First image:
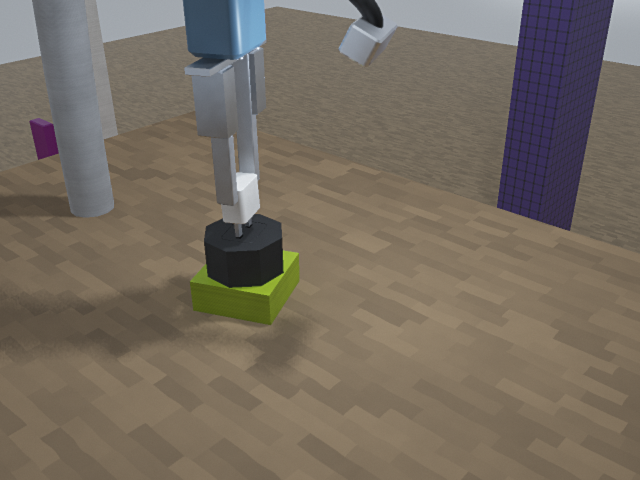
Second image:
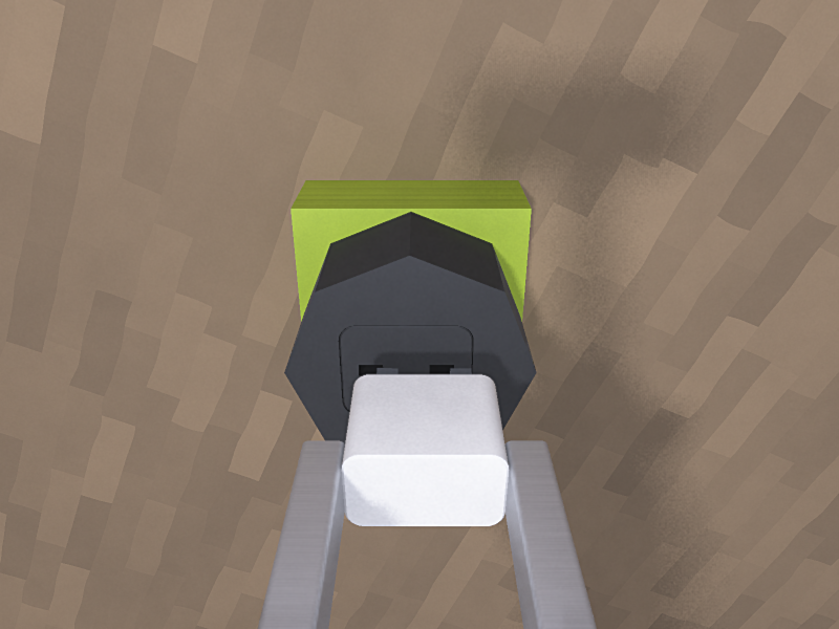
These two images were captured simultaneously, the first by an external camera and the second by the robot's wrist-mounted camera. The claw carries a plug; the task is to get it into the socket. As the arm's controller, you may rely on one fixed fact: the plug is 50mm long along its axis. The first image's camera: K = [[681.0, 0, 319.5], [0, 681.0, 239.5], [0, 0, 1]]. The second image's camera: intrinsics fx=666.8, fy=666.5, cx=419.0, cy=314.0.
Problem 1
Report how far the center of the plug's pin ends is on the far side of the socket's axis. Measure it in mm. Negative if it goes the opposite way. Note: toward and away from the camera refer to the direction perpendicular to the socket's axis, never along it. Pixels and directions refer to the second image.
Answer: -2.4
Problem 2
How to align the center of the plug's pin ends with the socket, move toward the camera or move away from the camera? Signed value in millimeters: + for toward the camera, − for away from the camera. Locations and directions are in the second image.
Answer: -2.4
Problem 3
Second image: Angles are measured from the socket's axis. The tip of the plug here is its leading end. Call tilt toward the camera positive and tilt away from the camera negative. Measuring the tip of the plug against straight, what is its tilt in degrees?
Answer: +2°
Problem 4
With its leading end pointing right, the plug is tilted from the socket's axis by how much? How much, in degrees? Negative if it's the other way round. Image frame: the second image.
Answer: 0
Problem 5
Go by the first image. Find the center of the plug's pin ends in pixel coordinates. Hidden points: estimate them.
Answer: [243, 230]
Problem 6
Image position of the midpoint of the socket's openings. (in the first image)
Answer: [244, 231]
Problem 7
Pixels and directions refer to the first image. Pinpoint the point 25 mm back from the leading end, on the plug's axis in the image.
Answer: [241, 206]
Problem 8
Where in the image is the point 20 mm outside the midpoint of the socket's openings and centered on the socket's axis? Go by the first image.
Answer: [242, 212]
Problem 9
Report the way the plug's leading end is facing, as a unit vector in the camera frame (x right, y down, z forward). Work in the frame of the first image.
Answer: [0.05, 0.88, 0.47]
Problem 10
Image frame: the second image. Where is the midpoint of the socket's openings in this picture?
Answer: [406, 372]
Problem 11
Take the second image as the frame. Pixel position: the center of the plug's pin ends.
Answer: [424, 372]
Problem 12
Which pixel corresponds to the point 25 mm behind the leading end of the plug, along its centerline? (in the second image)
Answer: [424, 425]
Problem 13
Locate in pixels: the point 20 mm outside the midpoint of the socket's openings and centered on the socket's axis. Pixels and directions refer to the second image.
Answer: [405, 410]
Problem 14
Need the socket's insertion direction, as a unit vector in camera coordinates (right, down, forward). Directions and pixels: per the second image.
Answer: [0.00, -0.46, 0.89]
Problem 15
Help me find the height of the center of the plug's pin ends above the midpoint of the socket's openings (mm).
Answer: 4.1 mm
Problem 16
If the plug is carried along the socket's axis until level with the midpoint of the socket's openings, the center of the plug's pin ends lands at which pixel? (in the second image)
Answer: [424, 365]
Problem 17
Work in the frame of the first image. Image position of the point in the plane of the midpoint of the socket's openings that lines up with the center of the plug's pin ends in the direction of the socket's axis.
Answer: [244, 234]
